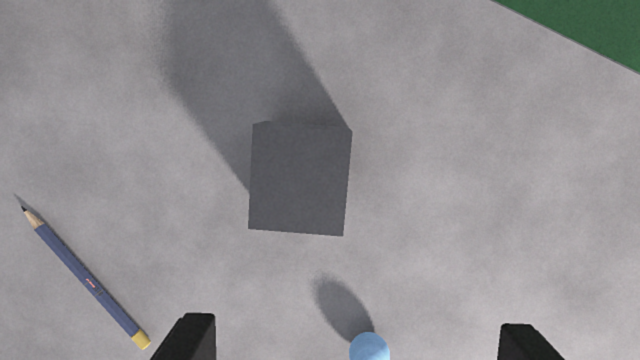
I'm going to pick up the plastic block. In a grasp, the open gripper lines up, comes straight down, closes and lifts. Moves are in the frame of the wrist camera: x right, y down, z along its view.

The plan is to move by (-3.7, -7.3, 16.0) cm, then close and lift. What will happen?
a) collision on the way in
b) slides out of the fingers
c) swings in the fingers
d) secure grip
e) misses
a

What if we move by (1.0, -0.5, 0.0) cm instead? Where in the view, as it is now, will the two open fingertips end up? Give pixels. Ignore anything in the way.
(250, 332) and (530, 341)

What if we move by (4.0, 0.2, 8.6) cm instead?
(337, 283) and (500, 288)

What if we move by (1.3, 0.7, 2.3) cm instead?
(268, 341) and (503, 349)

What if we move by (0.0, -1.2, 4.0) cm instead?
(243, 276) and (452, 283)

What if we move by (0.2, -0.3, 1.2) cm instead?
(233, 324) and (487, 333)
